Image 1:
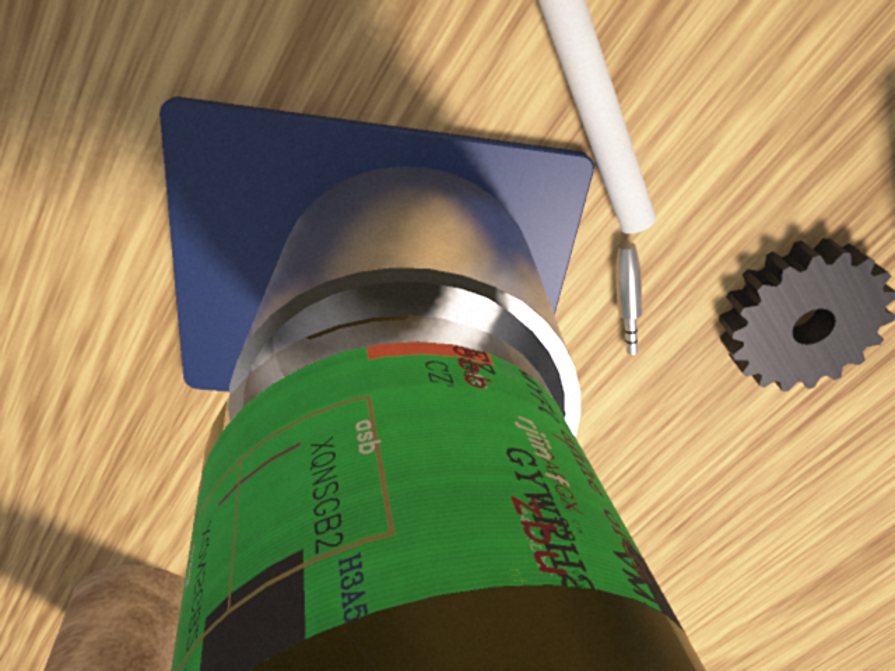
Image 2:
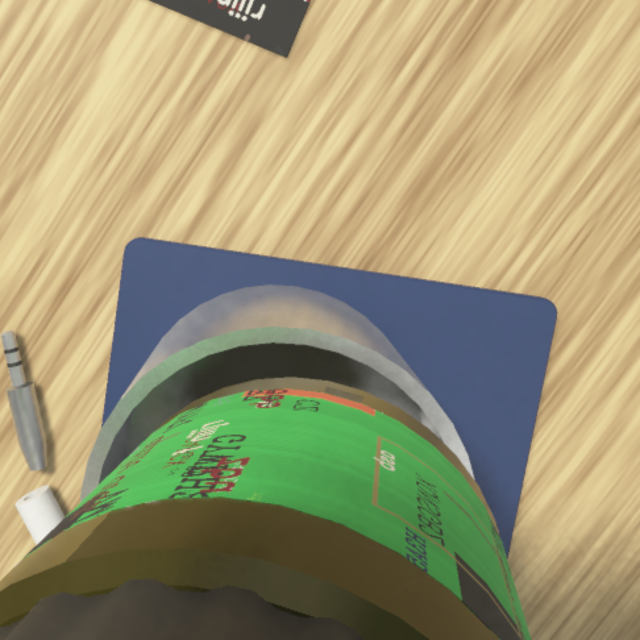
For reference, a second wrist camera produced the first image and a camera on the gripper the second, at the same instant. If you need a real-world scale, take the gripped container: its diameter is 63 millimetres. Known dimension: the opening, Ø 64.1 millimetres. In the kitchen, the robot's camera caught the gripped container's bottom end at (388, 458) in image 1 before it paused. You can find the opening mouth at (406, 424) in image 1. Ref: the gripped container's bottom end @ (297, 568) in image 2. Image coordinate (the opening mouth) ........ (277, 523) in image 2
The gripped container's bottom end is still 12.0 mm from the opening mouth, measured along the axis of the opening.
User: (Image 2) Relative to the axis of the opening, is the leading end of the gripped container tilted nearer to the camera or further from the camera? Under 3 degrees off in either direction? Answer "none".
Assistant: none
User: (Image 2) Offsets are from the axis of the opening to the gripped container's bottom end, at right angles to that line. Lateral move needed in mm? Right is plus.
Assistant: -3.0 mm
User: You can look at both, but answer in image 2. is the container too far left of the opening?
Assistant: no
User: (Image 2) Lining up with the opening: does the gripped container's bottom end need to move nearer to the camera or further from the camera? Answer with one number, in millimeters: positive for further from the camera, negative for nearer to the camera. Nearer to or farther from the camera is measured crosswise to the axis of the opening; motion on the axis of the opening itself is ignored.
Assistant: -2.3
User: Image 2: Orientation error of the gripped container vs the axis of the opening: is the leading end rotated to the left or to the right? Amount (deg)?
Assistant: Right, 9 degrees
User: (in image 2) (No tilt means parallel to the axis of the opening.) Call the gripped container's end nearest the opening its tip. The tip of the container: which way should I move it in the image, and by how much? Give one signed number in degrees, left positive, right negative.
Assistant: 9°
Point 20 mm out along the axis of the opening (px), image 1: (405, 499)
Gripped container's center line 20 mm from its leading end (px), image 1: (405, 546)
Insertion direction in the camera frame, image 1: [-0.05, -0.53, 0.85]
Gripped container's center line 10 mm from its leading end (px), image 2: (289, 599)
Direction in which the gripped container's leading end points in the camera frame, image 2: [0.21, -0.11, 0.97]
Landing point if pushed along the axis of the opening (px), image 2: (295, 535)
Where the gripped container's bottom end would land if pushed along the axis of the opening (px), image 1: (390, 416)
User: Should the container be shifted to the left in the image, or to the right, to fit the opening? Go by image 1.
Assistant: It should be shifted to the right.
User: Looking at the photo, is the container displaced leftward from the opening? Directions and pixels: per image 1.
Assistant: Yes
